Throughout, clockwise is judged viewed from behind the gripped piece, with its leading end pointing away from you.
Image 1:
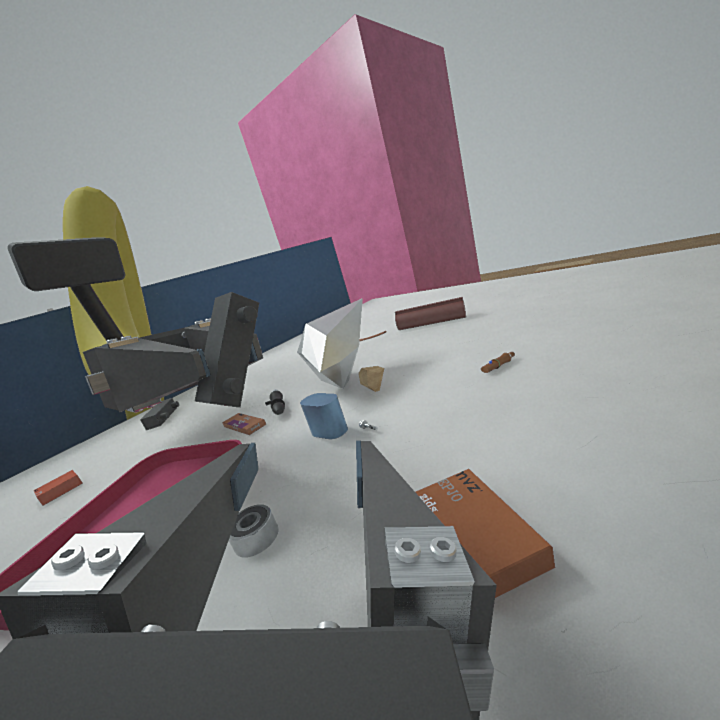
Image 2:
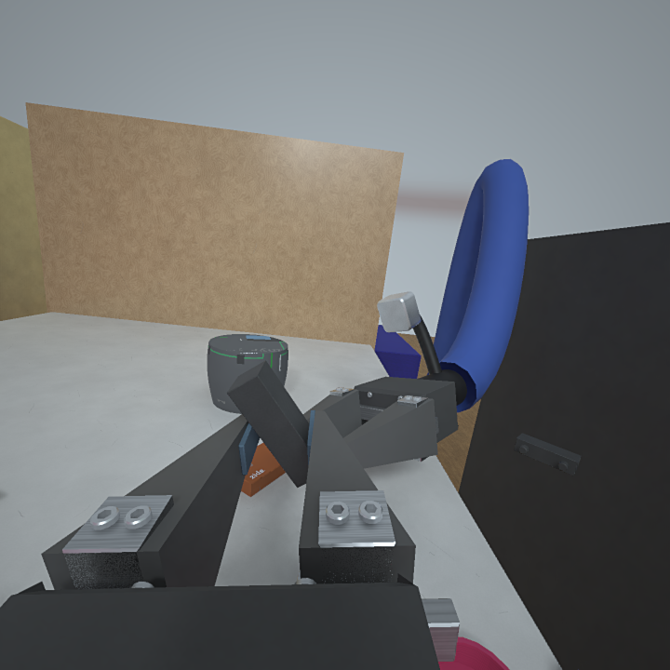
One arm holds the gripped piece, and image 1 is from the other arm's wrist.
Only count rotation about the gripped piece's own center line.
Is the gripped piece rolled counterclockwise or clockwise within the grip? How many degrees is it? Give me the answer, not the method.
Counterclockwise, 29.3°

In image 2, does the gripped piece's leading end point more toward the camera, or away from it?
Away
